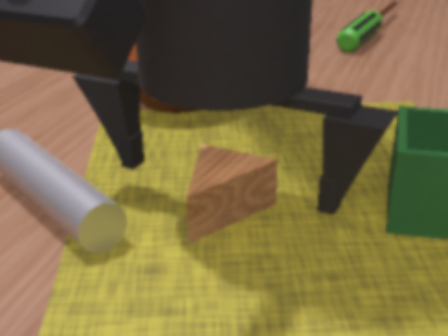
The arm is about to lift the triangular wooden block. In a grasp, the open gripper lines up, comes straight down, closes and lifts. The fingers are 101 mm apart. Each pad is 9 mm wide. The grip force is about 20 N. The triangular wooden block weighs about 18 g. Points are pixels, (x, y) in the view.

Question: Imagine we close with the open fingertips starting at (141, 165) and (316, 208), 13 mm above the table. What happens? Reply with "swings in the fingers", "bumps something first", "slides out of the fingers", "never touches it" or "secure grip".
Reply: secure grip
